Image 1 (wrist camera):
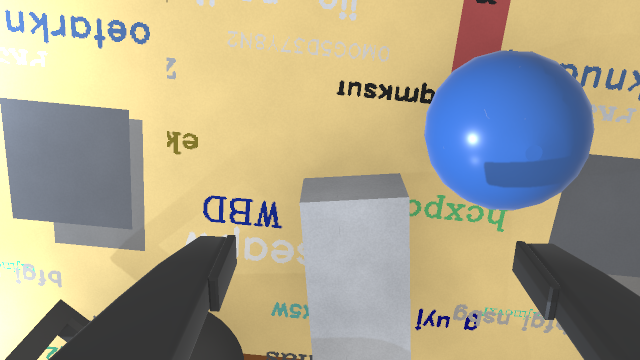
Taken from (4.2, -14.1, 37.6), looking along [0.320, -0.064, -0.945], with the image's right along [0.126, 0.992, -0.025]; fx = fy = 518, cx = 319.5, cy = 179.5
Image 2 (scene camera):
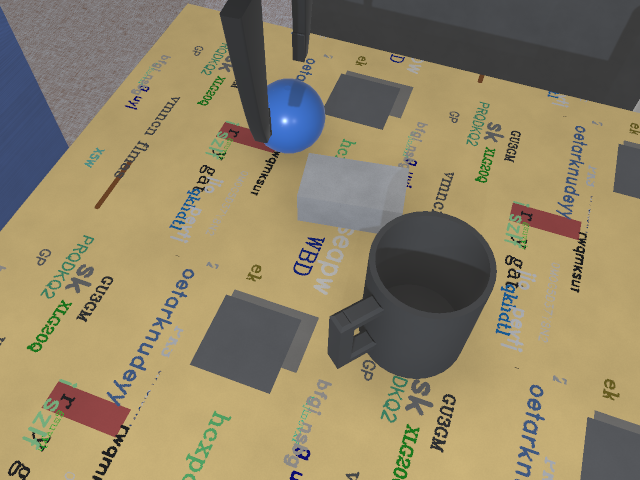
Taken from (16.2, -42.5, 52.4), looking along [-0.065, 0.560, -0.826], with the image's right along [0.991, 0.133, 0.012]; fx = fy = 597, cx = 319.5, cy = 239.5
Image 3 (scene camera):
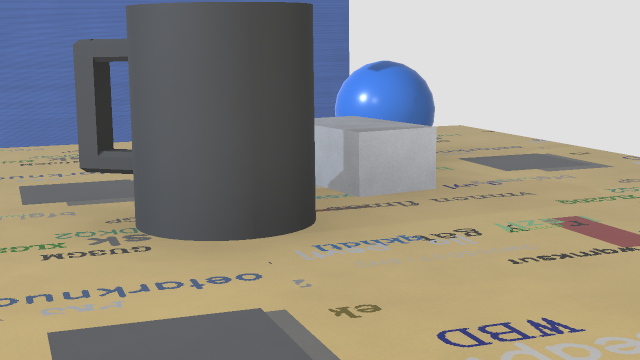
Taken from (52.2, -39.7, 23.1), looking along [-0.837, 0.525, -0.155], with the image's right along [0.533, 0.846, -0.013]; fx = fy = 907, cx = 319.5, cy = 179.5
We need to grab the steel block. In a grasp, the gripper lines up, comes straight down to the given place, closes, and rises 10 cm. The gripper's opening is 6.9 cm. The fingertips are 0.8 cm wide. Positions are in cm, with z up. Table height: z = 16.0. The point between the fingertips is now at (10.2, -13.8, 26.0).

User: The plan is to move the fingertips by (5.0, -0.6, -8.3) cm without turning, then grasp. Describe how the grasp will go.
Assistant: It's held firmly, and lifts cleanly.
